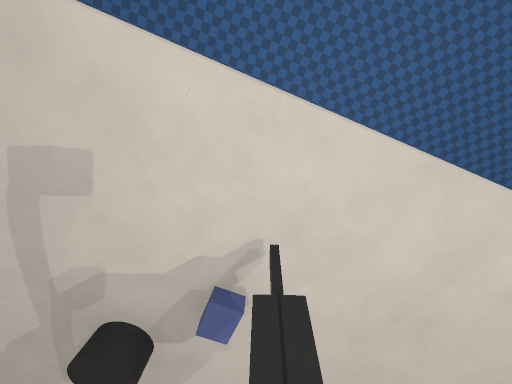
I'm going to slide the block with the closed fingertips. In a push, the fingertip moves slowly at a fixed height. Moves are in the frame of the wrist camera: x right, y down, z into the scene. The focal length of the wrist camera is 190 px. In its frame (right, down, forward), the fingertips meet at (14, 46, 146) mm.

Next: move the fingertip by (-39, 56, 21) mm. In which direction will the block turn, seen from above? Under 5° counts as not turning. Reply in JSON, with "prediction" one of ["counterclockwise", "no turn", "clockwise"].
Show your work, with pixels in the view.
The push goes from (273, 252) to (227, 308).
In the view, it goes mostly down.
The center of mass is at (220, 315). Projected to the push's height, it's at (219, 319).
The push's line passes through the center of mass.
Pushing down, through the center of mass, slides it with almost no turn.
Answer: {"prediction": "no turn"}
